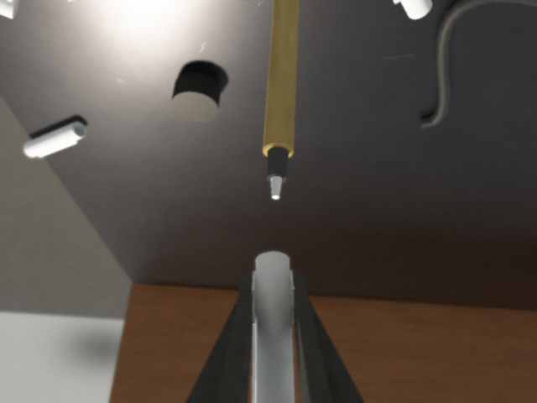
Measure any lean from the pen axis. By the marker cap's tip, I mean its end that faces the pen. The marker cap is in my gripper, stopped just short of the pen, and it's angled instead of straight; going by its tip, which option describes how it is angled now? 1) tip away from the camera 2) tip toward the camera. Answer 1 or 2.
1
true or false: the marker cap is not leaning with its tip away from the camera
false
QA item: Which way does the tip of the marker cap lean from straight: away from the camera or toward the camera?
The tip leans 6° away from the camera.
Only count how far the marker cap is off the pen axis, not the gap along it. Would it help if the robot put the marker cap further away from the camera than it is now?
No
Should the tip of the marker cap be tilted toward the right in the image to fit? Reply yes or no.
yes
